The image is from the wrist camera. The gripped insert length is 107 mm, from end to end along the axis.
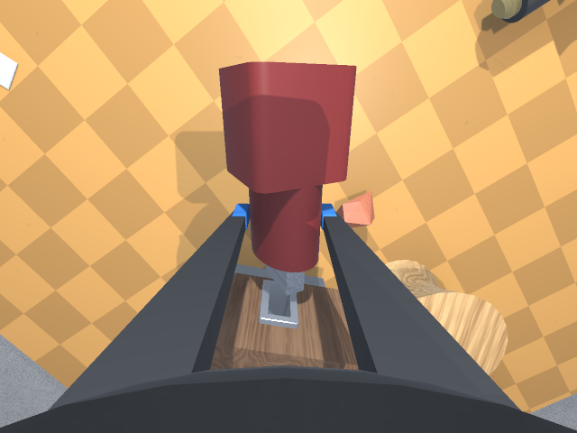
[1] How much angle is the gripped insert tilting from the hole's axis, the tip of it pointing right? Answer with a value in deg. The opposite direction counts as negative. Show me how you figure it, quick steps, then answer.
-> Tip at [283, 280]
50 mm back along its center line: [283, 196]
If it were straight, that would be at [302, 195]
The difference has a component of 17.5 px left
At about 1.99 px/mm, that's 17.5 / 1.99 = 8.8 mm
Its tail end leans asin(8.8 / 50) = 10° that way, so its tip points right
Final answer: 10
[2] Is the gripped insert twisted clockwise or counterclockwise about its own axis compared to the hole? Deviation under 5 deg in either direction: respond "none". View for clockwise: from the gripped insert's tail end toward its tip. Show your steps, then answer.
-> Across its tip, its midline runs from [276, 282] to [291, 278]
Matched to the hole, that would run from [275, 280] to [292, 280]
So it's rolled about 27° counterclockwise
Final answer: Counterclockwise
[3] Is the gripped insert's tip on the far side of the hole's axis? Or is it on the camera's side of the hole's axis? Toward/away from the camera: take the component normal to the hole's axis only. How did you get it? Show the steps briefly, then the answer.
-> Tip at [283, 280], hole at [279, 299]
Gap along the axis ≈ 7.3 mm
Pushed straight in, it lands at [281, 291]
Its miss has a component of 7.9 px away from the camera
Scale that way ≈ 1.02 px/mm
Offset = 7.9 / 1.02 = 7.7 mm
Final answer: Far side
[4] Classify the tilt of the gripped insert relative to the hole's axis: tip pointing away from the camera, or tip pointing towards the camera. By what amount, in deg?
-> Away, 6 deg
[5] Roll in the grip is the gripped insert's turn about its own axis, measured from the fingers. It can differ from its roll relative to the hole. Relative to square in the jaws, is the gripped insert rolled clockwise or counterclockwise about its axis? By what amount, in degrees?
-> Counterclockwise, 27 deg
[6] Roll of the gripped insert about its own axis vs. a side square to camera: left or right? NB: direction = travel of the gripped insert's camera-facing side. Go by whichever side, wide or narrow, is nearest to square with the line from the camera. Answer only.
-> Right
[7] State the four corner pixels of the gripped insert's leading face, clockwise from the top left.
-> [266, 271], [281, 267], [302, 290], [286, 296]
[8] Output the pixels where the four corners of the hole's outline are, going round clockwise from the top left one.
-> [270, 283], [289, 286], [290, 317], [267, 313]
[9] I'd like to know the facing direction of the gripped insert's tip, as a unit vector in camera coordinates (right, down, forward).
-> [0.00, 0.91, 0.41]
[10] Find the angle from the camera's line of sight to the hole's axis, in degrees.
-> 56 deg
